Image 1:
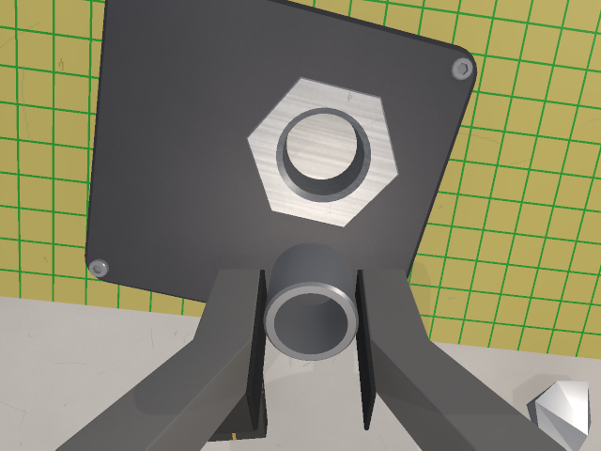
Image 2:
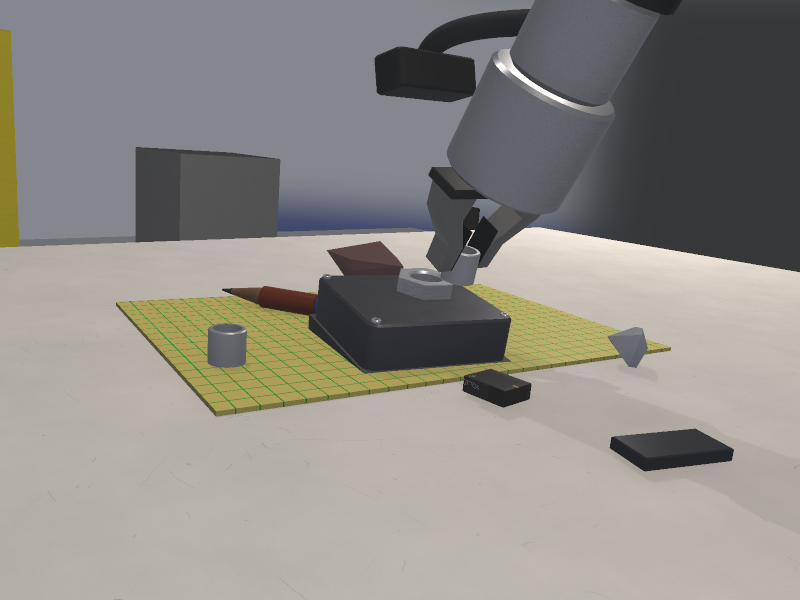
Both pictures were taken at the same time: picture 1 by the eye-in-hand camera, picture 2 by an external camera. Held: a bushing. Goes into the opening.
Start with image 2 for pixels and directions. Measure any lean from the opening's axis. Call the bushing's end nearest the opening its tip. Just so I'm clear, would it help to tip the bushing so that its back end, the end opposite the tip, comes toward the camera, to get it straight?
No

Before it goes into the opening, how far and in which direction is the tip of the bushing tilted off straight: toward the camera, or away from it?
3° away from the camera

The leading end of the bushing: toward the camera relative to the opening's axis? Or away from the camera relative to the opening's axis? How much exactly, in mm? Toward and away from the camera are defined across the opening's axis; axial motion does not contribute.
Toward, 23.9 mm

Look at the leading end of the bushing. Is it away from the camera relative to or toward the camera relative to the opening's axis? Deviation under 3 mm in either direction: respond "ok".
Toward

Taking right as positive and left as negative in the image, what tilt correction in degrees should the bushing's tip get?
3°

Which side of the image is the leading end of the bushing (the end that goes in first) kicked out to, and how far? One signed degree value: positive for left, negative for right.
3°
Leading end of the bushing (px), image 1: (311, 278)
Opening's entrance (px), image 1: (323, 156)
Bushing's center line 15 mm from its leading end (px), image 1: (311, 312)
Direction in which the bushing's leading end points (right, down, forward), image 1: [0.00, -0.39, 0.92]
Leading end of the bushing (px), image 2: (457, 279)
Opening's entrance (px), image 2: (426, 276)
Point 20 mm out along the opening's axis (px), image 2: (430, 246)
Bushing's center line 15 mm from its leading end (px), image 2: (462, 256)
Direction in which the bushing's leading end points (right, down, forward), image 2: [-0.18, 0.91, 0.38]
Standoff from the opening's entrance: 8.0 mm
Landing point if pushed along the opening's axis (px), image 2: (454, 291)
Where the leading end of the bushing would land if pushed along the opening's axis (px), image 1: (311, 266)
